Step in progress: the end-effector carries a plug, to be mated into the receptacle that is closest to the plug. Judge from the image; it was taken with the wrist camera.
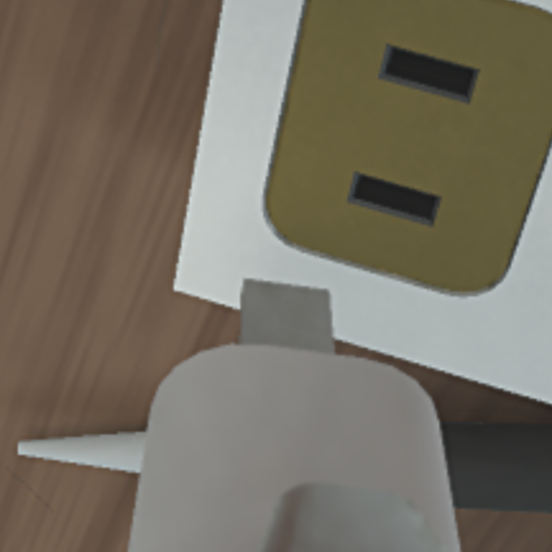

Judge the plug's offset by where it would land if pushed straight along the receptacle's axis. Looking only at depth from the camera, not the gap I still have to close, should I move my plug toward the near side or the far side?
Toward the near side.

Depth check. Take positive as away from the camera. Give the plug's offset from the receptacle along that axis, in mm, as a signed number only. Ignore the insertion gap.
+7.7

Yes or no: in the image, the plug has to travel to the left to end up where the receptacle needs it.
No

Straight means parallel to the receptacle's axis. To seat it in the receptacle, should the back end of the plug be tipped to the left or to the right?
left

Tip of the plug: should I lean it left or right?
Right.

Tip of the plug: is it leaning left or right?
Left.
